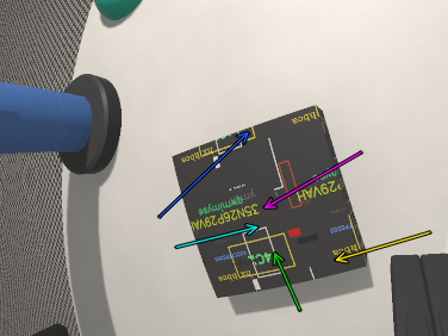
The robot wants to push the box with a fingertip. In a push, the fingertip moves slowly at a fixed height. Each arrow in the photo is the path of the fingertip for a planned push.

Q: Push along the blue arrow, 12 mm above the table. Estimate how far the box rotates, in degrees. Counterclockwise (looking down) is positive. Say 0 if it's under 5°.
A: -42
